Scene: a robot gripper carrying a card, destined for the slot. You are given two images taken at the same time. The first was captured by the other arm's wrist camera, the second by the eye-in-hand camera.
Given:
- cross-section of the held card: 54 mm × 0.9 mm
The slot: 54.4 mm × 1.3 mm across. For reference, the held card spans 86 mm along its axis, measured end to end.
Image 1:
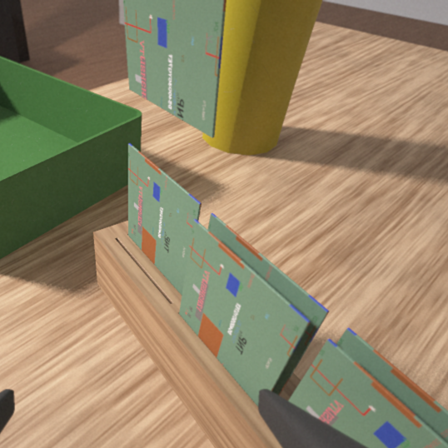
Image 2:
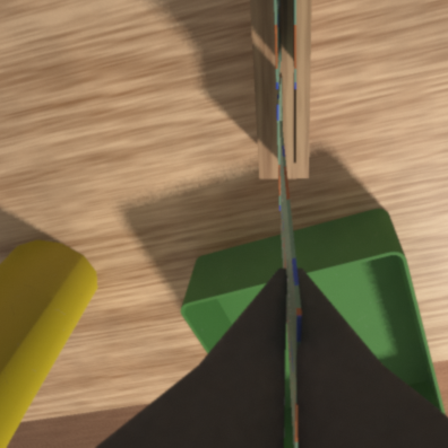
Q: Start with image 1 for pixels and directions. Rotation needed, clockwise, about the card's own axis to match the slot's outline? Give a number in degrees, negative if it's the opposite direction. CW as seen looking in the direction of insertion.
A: -0.4

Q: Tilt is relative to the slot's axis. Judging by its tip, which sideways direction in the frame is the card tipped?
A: Right

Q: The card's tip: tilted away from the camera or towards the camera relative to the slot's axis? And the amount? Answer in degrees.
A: 0.6° towards
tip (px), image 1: (166, 110)
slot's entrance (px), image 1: (141, 268)
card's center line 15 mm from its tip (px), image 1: (166, 63)
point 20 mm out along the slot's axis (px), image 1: (143, 236)
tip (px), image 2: (281, 183)
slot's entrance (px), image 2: (294, 120)
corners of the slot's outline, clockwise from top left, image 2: (293, 74), (295, 74), (295, 161), (293, 161)
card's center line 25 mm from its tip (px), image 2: (284, 222)
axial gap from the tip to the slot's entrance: 76.9 mm
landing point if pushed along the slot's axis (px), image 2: (284, 115)
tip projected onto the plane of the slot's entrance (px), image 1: (155, 268)

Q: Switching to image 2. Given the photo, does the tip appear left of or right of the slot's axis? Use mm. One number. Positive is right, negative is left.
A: -6.0

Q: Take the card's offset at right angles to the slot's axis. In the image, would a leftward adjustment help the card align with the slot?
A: No
